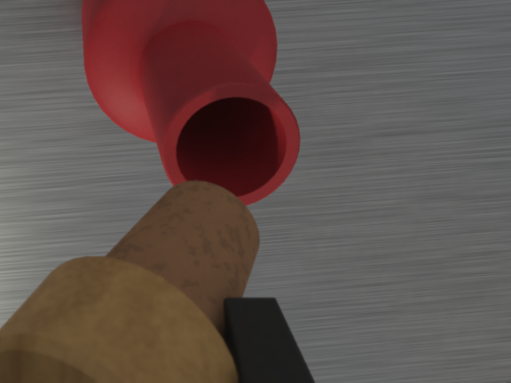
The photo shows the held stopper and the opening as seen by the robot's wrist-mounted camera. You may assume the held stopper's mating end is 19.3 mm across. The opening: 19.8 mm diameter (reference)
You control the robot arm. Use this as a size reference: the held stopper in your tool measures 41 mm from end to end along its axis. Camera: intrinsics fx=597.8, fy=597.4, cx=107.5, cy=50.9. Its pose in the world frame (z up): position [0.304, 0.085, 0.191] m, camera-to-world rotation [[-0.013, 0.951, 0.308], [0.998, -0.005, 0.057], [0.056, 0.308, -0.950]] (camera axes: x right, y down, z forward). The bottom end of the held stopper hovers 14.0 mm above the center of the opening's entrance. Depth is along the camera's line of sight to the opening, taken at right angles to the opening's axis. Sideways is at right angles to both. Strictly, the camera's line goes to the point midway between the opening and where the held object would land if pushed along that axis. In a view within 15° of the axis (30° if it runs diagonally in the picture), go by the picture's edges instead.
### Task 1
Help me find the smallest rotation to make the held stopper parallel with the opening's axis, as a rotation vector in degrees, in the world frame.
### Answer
[-32, -3, 0]

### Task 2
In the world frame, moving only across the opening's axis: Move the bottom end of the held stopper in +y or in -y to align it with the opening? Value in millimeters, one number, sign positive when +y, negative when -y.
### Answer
+6.9

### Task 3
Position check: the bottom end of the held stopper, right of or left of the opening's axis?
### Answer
left

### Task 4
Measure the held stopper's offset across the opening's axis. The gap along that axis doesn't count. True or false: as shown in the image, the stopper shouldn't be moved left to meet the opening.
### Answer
True

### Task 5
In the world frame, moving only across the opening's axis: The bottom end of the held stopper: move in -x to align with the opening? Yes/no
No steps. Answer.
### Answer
yes

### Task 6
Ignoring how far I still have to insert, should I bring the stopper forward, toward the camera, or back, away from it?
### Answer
I should bring it forward.

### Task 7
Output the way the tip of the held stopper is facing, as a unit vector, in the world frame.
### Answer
[-0.06, 0.53, -0.85]
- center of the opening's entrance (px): [231, 148]
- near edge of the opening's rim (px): [211, 102]
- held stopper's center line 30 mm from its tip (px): [119, 371]
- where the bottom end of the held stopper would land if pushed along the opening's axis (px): [190, 182]
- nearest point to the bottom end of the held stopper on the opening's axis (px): [254, 190]
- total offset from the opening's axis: 9.5 mm
